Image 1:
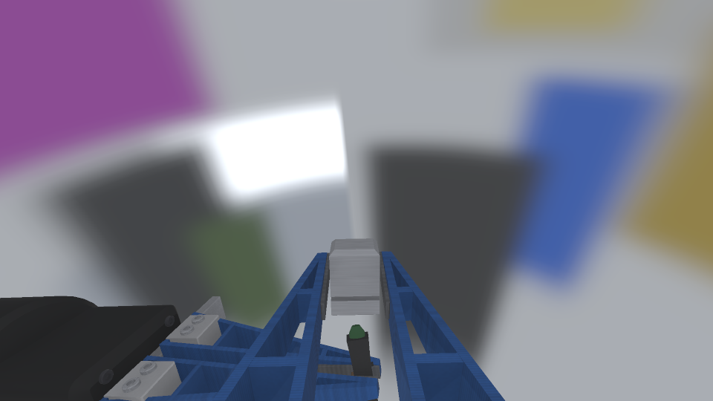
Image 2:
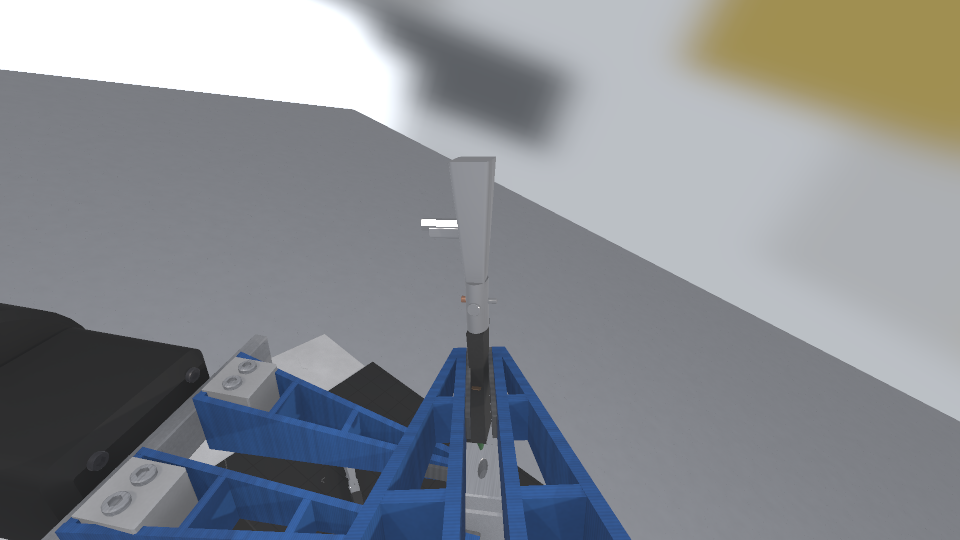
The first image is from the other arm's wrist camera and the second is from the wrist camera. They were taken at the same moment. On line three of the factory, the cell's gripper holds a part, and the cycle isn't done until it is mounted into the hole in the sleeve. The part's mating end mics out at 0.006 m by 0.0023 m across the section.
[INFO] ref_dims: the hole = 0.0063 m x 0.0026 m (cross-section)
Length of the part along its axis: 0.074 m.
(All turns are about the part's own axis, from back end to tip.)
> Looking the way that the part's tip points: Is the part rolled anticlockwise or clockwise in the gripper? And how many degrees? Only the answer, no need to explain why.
11.9° clockwise
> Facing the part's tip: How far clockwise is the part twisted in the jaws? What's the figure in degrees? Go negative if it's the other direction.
-11.9
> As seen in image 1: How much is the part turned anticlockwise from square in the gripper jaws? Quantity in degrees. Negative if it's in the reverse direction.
11.9
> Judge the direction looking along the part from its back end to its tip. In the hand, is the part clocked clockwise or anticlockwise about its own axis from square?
clockwise
